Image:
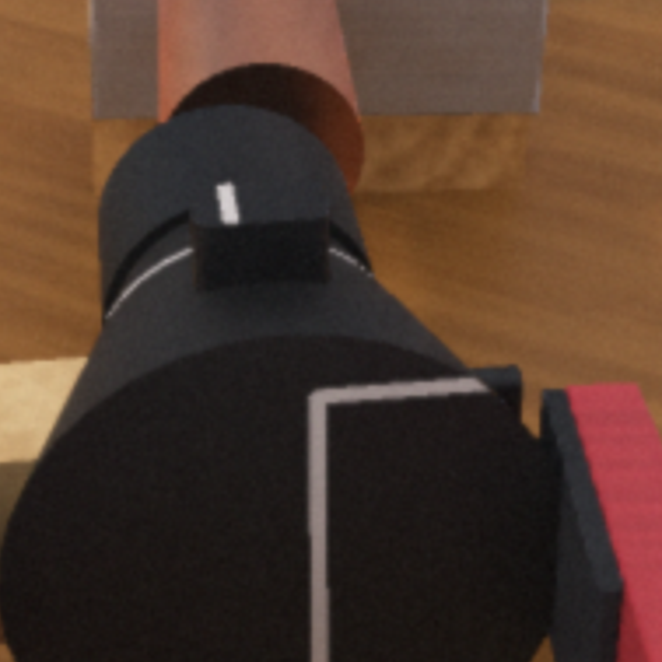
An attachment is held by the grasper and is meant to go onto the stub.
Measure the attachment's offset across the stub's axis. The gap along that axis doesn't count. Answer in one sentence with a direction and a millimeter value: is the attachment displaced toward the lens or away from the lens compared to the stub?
It is displaced 3 mm away from the lens.

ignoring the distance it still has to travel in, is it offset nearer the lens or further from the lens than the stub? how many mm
further from the lens, 3 mm

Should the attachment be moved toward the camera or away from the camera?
toward the camera

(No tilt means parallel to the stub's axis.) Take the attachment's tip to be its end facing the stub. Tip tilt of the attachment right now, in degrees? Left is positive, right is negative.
+3°

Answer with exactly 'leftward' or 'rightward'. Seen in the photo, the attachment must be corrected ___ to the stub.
rightward

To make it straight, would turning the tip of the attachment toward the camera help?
Yes

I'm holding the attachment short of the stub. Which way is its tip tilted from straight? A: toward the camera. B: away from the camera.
B
